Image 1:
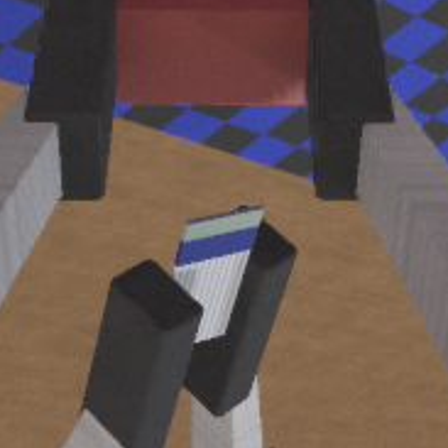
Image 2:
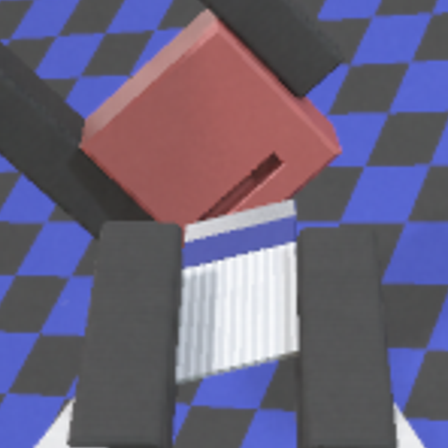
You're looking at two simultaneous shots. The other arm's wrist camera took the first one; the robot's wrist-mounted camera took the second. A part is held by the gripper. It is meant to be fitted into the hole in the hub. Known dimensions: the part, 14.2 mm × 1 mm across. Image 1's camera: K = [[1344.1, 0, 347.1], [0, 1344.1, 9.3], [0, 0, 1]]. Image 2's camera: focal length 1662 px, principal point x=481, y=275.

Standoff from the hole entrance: 31 mm
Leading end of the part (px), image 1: x=225, y=214
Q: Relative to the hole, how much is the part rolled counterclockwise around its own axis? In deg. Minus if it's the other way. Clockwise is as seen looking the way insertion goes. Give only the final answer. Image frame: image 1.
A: -26
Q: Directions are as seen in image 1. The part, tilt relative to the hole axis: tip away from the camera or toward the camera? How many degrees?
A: 7 deg toward
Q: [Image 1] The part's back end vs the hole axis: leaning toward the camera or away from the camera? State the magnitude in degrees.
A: 7 deg away
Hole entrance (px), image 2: x=239, y=193
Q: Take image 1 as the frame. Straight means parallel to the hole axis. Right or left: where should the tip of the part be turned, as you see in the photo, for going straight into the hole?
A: left
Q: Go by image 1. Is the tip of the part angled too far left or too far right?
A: Too far right
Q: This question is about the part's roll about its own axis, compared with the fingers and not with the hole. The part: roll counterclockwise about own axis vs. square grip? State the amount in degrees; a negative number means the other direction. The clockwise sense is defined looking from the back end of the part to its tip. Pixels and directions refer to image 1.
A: 18
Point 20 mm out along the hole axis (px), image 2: x=245, y=239
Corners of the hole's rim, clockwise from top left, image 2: x=195, y=223, x=273, y=153, x=283, y=164, x=206, y=233
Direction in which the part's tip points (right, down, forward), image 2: [-0.11, -0.55, 0.83]
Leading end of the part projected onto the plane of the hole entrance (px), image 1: x=228, y=55
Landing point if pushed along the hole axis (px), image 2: x=233, y=148
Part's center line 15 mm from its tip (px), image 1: x=207, y=276
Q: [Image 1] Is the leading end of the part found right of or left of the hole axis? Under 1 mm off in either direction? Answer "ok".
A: Right
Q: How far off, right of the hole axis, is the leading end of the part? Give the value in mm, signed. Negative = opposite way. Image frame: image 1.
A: 4
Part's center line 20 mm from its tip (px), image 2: x=238, y=303
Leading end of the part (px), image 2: x=241, y=215
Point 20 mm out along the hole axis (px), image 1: x=201, y=141
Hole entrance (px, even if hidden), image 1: x=202, y=36
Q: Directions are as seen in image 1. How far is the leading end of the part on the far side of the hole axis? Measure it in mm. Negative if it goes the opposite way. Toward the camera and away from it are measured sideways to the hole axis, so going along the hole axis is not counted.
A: -6
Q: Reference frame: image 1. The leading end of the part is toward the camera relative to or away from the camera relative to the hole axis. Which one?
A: Toward
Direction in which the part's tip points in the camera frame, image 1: [0.26, -0.79, -0.56]
